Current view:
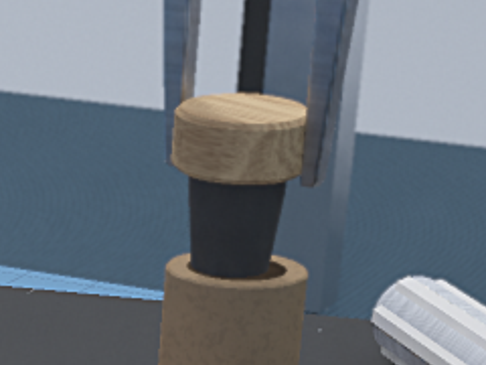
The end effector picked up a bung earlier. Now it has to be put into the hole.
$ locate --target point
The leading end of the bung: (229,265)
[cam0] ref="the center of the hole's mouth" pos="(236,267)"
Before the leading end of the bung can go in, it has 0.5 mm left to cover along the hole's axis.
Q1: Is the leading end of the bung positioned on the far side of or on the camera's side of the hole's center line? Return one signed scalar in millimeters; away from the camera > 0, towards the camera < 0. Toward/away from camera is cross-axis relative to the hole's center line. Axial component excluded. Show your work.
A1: Tip at (229,265), hole at (236,267)
Gap along the axis ≈ 0.5 mm
Pushed straight in, it lands at (229,268)
Its miss has a component of 0.9 px towards the camera
Scale that way ≈ 1.4 px/mm
Offset = 0.9 / 1.4 = 0.6 mm
Answer: -0.6
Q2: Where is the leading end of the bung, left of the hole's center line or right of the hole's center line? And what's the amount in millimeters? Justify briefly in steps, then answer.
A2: Tip at (229,265), hole at (236,267)
Gap along the axis ≈ 0.5 mm
Pushed straight in, it lands at (229,268)
Its miss has a component of 7.1 px left
Scale that way ≈ 5.55 px/mm
Offset = 7.1 / 5.55 = 1.3 mm
Answer: 1.3 mm left
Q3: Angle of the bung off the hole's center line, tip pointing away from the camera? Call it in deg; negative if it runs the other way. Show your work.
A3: If it were straight, the bung would be seen about 75° from end-on
It's seen about 73° from end-on
Its tail end leans 75 - 73 = 2° towards the camera, so its tip points away from the camera
Answer: 2
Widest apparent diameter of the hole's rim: 101 px
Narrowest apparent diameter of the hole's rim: 25 px
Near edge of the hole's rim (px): (235,280)
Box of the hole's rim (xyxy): [186, 255, 287, 280]
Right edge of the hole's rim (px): (287,270)
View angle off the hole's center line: 75°
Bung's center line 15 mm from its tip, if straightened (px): (236,184)
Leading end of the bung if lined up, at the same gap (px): (236,265)
